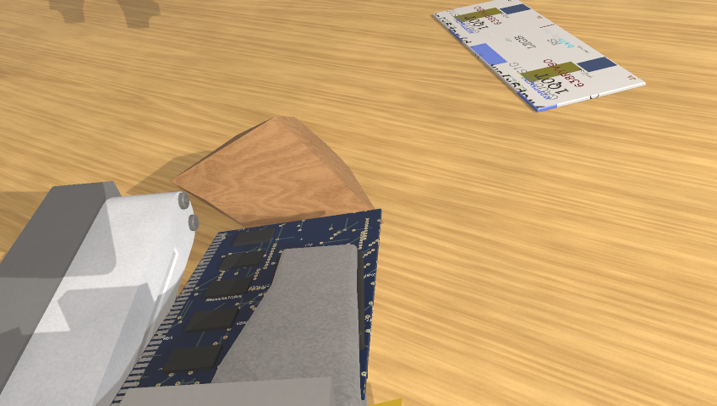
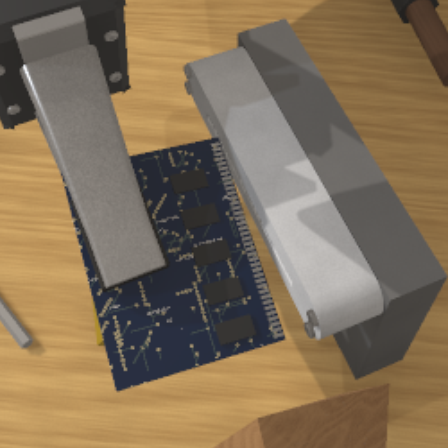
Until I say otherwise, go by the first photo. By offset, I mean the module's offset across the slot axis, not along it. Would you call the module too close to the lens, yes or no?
No
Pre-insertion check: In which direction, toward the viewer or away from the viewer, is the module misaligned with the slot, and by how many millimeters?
Away from the viewer, 9.0 mm
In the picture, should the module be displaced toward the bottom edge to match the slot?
Yes
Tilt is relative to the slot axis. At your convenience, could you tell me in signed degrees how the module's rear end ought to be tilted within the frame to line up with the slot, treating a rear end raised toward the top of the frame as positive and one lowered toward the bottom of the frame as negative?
-2°
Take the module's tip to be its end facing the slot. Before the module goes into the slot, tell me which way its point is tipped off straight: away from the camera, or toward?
Away
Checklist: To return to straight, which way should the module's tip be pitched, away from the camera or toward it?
The tip should be pitched 8° toward the camera.
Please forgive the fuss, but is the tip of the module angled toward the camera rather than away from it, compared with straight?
No
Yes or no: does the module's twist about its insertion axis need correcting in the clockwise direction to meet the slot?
No
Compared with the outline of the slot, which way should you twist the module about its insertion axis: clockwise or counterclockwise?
Twist it counterclockwise.
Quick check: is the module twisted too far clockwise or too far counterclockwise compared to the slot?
clockwise
